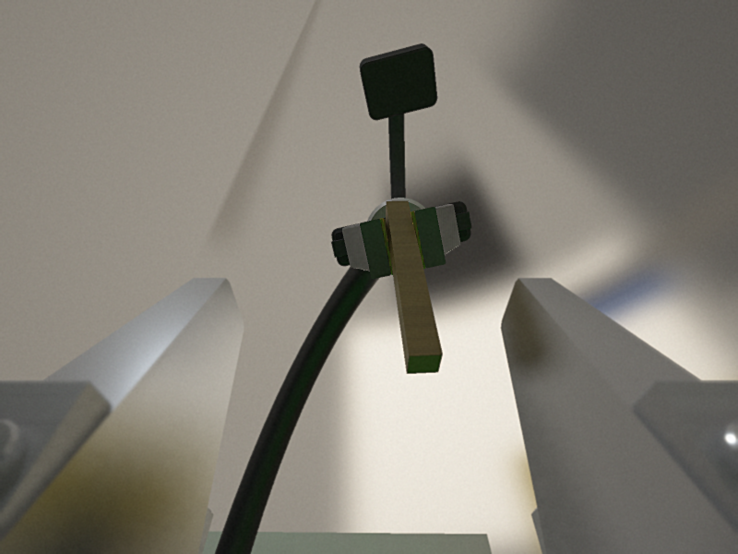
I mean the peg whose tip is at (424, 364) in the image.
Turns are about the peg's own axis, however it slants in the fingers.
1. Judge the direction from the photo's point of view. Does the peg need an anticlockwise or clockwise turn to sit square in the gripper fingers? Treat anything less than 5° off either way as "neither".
anticlockwise
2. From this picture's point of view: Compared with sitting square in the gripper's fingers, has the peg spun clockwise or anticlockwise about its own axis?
clockwise
